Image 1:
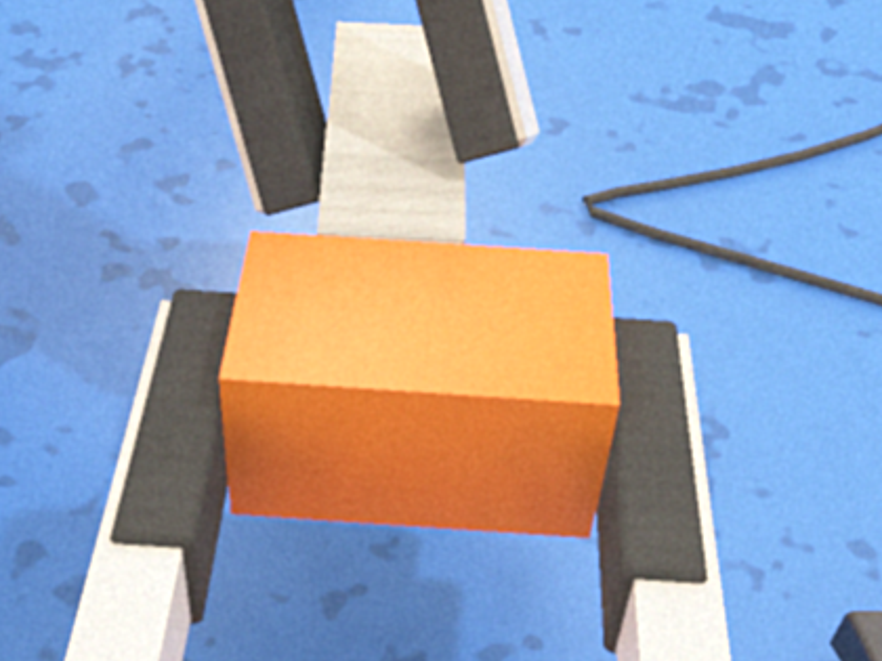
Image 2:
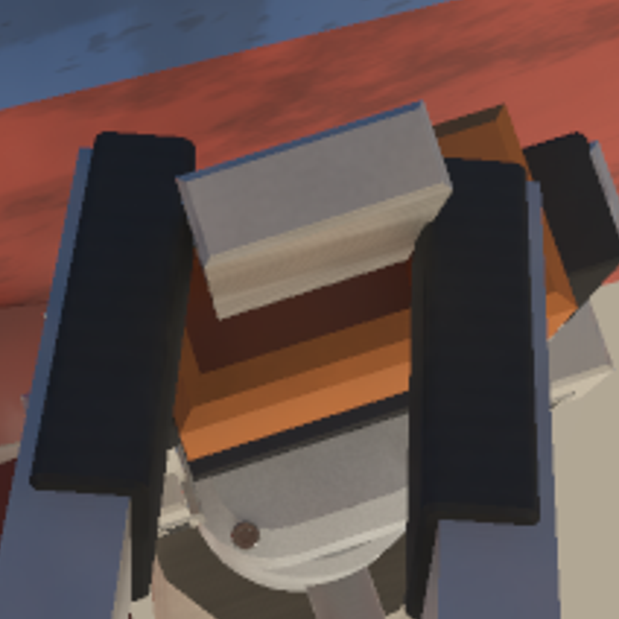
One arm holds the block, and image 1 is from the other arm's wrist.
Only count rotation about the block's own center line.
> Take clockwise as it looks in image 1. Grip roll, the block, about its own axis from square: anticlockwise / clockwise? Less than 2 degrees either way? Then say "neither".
Clockwise

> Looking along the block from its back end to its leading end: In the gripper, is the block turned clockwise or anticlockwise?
Anticlockwise

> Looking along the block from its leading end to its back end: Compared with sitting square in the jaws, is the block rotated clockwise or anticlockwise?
Clockwise

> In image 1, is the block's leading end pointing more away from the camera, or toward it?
Toward

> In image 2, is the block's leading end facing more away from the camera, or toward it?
Away
